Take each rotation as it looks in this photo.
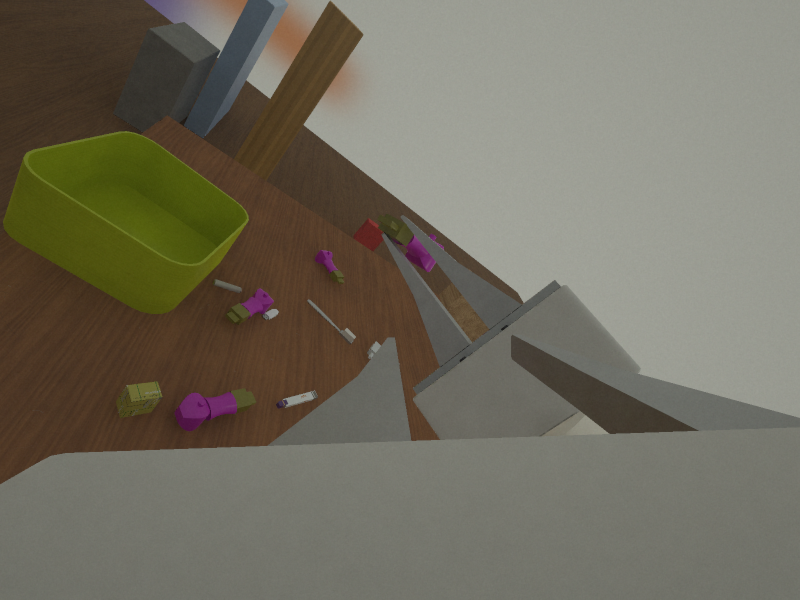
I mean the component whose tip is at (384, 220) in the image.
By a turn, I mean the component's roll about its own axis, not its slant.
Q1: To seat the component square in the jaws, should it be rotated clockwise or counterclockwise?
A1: clockwise
